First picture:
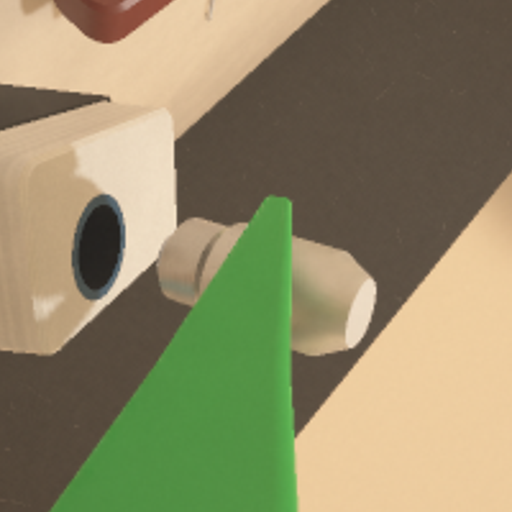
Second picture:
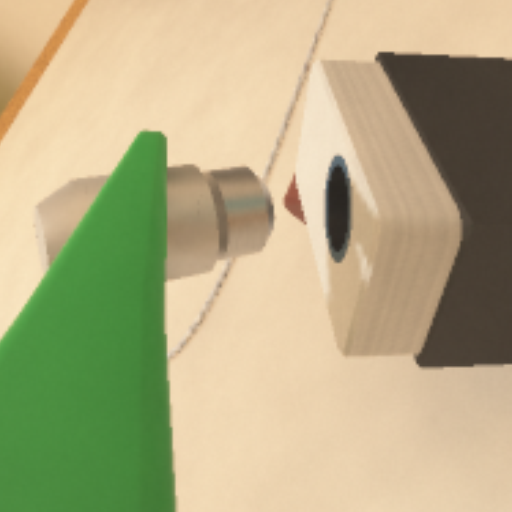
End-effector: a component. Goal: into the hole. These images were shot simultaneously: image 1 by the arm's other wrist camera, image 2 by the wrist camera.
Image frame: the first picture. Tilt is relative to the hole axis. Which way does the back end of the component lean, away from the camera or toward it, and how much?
Toward the camera, 15 degrees.

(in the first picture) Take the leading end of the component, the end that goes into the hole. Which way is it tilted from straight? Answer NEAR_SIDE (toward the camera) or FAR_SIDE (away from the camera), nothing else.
FAR_SIDE

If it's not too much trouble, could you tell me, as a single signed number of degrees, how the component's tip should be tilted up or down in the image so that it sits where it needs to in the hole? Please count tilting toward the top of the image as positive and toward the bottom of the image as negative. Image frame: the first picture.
-10°

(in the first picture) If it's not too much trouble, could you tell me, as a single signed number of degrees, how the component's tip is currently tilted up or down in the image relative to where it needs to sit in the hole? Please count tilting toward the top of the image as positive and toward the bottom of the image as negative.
+10°
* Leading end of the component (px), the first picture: [177, 256]
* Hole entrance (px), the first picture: [100, 247]
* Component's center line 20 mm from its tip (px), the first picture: [257, 280]
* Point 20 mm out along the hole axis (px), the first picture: [192, 257]
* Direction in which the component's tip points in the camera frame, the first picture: [-0.93, -0.26, 0.25]
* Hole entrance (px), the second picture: [337, 208]
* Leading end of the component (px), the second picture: [260, 207]
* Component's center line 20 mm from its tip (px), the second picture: [169, 223]
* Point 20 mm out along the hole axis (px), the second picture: [244, 208]
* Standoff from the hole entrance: 16.6 mm
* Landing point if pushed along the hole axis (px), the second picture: [337, 208]
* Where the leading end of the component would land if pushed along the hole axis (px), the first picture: [100, 247]

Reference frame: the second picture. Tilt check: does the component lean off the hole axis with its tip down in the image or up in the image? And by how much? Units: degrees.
9° up

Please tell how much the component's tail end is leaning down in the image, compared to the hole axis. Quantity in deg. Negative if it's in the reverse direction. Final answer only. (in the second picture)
+9
